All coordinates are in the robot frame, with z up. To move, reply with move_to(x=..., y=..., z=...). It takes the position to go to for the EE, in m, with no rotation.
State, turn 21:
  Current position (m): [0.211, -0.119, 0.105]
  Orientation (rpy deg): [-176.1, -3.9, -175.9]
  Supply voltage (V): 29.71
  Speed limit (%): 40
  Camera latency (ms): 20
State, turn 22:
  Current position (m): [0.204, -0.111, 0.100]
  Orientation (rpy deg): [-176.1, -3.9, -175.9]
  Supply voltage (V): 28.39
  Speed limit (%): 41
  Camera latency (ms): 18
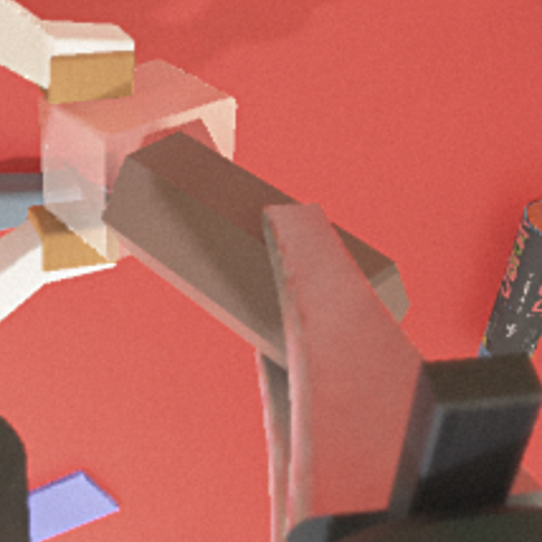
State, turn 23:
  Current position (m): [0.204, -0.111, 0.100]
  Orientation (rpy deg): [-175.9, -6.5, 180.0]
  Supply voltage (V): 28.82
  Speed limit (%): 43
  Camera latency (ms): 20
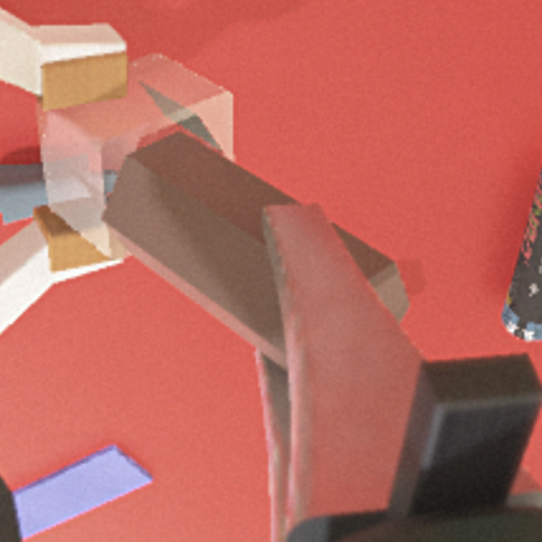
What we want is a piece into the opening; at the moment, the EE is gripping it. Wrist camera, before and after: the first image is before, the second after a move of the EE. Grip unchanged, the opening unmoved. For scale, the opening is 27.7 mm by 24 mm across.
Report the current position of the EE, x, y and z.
[0.204, -0.111, 0.100]
